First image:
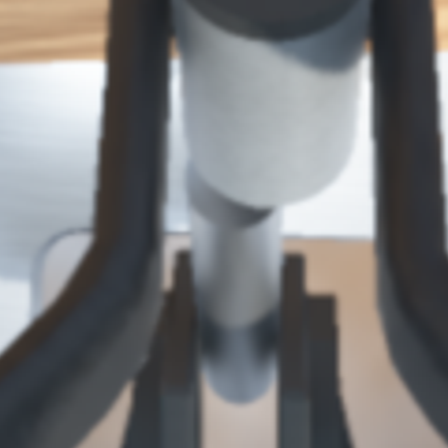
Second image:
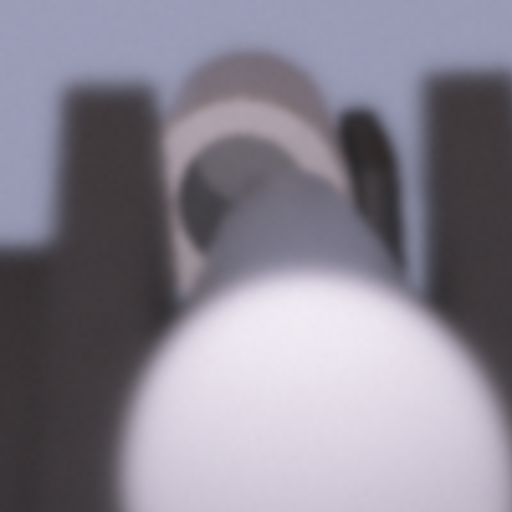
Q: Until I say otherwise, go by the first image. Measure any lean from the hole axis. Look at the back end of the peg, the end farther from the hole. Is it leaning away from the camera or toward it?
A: Away

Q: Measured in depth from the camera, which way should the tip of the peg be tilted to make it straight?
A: Away from the camera

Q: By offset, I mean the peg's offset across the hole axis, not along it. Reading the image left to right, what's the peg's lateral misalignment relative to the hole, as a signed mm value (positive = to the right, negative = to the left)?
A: -2.3 mm

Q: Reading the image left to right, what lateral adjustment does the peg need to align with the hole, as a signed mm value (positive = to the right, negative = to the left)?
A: +2.3 mm

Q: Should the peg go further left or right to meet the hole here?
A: right
